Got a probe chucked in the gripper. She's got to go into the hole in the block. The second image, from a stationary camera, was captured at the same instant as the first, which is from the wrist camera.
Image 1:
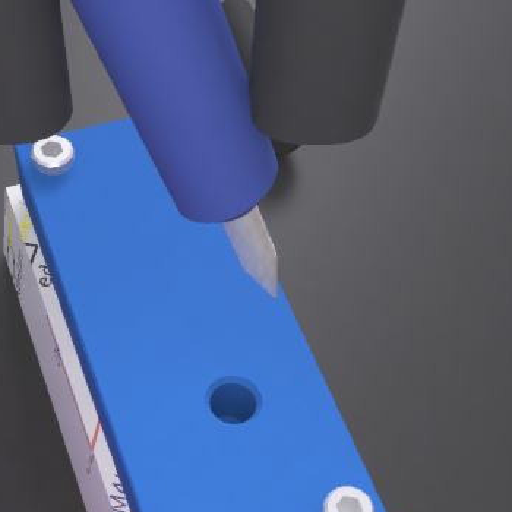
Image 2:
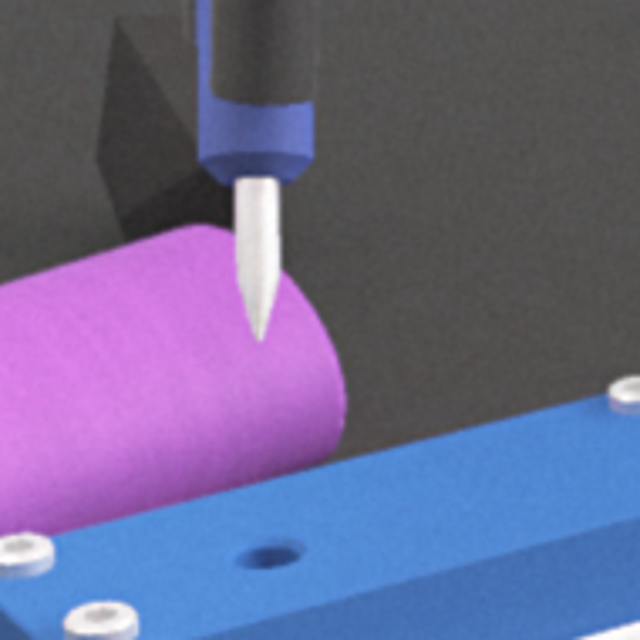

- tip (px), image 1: [274, 296]
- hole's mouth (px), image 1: [233, 400]
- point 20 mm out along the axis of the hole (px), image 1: [250, 318]
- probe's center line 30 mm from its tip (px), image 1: [177, 71]
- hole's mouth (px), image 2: [265, 552]
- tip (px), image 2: [259, 340]
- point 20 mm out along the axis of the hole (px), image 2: [247, 362]
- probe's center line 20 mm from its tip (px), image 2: [256, 134]
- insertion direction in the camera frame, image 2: [0.07, 0.93, 0.35]
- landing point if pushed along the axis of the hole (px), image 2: [280, 561]
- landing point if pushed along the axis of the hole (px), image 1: [251, 394]
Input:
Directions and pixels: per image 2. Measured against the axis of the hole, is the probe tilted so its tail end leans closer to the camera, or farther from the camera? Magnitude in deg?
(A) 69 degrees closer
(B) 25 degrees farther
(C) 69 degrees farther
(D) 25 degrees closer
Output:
B
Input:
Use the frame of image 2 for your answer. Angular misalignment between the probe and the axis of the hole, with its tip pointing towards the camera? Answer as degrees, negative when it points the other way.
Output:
+25
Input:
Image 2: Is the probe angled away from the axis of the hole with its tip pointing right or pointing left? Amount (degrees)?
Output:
left, 5 degrees
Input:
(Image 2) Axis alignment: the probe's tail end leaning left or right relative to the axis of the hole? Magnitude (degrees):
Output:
right, 5 degrees
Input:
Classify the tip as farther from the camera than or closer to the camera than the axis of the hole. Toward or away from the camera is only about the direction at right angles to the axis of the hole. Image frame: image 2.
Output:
closer
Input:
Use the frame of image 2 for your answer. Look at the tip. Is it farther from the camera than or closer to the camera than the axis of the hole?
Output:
closer
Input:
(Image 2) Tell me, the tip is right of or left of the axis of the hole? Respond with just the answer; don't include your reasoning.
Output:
right
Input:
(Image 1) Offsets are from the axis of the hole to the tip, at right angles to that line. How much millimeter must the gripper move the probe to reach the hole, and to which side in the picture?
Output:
2.3 mm to the left
